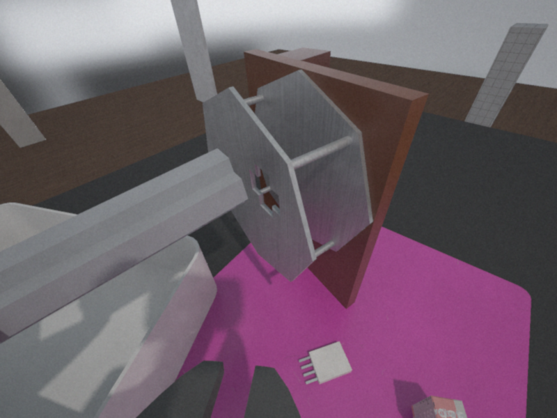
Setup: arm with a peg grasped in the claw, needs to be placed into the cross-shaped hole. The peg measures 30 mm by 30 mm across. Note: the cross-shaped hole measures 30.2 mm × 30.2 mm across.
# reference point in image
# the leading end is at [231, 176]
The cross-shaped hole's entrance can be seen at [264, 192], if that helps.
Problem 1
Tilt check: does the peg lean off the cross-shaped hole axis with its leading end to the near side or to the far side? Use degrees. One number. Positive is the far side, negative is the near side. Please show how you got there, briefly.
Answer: If it were straight, the peg would be seen about 74° from end-on
It's seen about 77° from end-on
Its tail end leans 77 - 74 = 3° to the far side, so its leading end points to the near side
=> -3
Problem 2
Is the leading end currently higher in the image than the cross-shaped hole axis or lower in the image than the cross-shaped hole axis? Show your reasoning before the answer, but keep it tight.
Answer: Leading end at [231, 176], cross-shaped hole at [264, 192]
Gap along the axis ≈ 15.2 mm
Pushed straight in, it lands at [255, 166]
Its miss has a component of 26.7 px toward the top of the picture
Scale that way ≈ 1.74 px/mm
Offset = 26.7 / 1.74 = 15.3 mm
=> Higher
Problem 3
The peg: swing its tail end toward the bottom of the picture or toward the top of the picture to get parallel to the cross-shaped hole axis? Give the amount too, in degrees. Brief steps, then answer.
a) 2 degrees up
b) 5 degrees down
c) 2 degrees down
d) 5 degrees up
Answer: Leading end at [231, 176]
50 mm back along its center line: [141, 224]
If it were straight, that would be at [135, 215]
The difference has a component of 9.8 px toward the bottom of the picture
At about 2.15 px/mm, that's 9.8 / 2.15 = 4.6 mm
Its tail end leans asin(4.6 / 50) = 5° that way, so its leading end points toward the top of the picture
=> d
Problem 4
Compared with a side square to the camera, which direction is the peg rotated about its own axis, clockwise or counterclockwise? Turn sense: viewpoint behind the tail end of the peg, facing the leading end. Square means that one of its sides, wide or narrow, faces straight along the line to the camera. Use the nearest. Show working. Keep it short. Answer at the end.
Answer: Across its leading end, its midline runs from [222, 153] to [238, 196]
Square to the camera, that would run from [217, 151] to [244, 200]
So it's rolled about 35° clockwise
=> Clockwise
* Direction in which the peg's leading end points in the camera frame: [0.80, -0.50, 0.32]
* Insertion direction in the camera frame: [0.82, -0.42, 0.39]
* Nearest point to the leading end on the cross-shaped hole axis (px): [241, 202]
